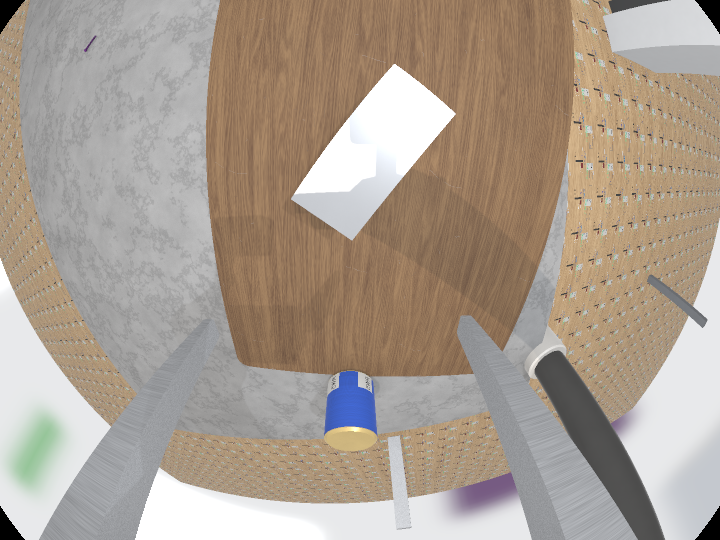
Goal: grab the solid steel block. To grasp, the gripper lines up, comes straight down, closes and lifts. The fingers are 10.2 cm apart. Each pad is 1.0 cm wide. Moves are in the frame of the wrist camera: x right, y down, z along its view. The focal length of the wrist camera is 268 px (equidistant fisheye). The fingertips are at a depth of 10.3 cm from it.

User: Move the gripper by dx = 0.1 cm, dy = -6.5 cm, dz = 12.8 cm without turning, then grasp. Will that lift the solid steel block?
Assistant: No.
